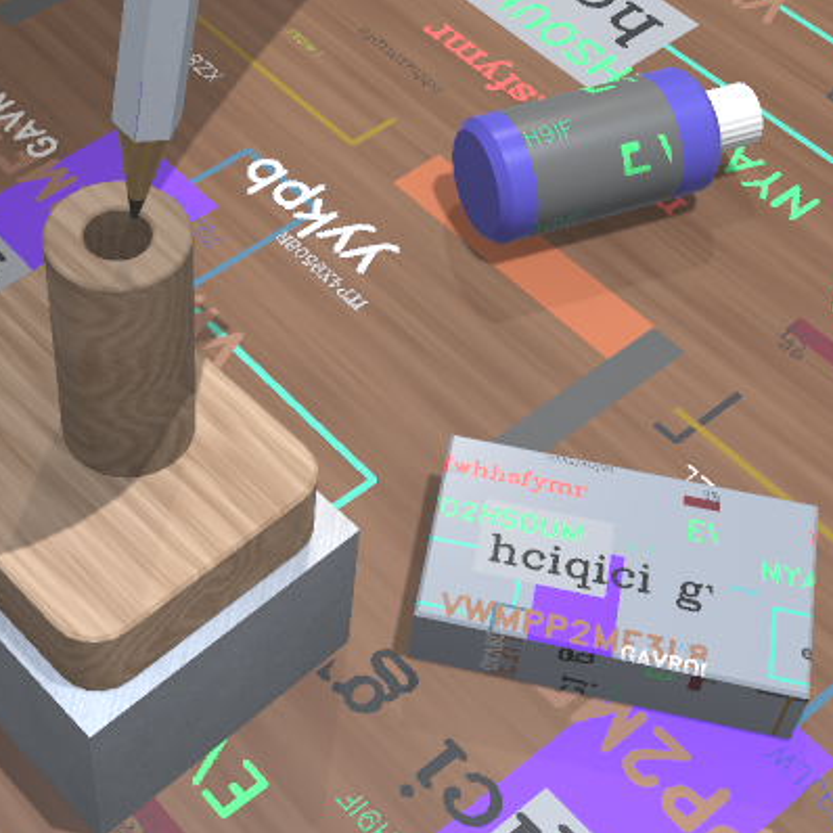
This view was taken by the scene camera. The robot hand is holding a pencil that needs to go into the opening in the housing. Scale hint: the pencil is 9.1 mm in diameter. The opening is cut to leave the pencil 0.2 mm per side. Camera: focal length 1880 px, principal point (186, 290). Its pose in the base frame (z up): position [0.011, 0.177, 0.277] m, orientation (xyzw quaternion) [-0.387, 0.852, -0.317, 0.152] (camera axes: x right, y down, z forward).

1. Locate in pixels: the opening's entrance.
(117, 232)
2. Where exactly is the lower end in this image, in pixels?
(134, 216)
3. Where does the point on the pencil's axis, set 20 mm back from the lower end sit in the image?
(147, 110)
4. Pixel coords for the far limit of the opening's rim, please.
(116, 207)
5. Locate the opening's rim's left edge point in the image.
(82, 234)
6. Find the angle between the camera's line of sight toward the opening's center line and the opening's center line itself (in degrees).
43
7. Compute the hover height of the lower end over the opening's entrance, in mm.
3.4
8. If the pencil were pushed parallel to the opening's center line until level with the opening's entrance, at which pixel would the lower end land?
(135, 234)
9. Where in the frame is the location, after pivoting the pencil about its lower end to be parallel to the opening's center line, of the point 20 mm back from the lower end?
(129, 107)
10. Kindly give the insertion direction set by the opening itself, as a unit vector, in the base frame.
[0.00, 0.00, -1.00]
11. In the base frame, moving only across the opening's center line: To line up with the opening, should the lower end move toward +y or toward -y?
+y
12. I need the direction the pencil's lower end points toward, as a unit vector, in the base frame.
[0.10, 0.07, -0.99]
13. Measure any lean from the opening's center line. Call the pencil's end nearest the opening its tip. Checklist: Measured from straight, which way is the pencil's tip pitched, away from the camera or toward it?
The tip is pitched 2° away from the camera.
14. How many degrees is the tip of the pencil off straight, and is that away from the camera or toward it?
2°, away from the camera
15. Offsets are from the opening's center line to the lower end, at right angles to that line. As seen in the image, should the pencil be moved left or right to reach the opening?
Left
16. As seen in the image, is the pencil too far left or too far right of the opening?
Too far right
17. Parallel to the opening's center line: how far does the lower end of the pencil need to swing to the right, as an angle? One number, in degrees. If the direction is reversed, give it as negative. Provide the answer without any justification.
+7
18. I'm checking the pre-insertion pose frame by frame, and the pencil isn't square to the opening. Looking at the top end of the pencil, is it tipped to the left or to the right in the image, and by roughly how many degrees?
To the right, about 7°
